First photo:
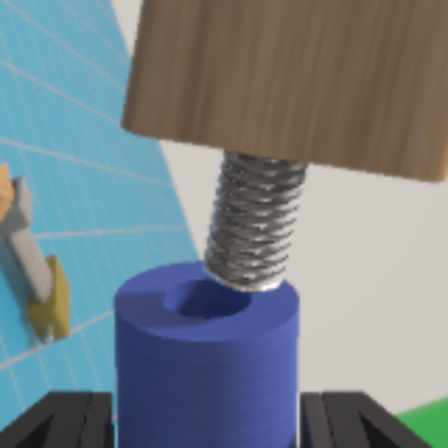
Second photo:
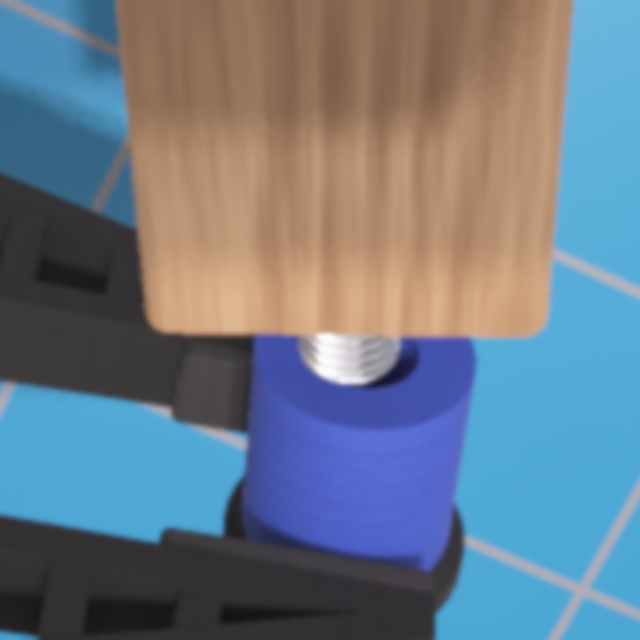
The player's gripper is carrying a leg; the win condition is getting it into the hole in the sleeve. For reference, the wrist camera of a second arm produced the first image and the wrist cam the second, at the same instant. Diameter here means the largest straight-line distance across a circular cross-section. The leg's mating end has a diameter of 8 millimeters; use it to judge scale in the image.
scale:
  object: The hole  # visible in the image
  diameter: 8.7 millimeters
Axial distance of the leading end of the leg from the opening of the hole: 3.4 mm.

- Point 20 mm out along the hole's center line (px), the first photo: (206,96)
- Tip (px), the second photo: (349,345)
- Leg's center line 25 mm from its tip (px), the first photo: (294,19)
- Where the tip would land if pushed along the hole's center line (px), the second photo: (346,377)
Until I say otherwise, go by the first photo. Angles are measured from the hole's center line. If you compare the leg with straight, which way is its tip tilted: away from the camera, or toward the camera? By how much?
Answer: Away from the camera, 5 degrees
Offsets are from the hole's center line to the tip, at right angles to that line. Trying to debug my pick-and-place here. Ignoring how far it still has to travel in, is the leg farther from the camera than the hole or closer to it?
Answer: Closer
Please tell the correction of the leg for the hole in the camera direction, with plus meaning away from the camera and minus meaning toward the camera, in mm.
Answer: +1.5 mm
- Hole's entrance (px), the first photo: (206,298)
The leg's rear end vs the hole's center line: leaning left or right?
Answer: Right
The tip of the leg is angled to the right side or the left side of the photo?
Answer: It is angled to the left side.
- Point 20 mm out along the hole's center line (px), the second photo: (390,146)
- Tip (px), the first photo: (242,272)
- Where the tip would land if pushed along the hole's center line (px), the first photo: (242,305)
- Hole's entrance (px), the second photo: (365,350)
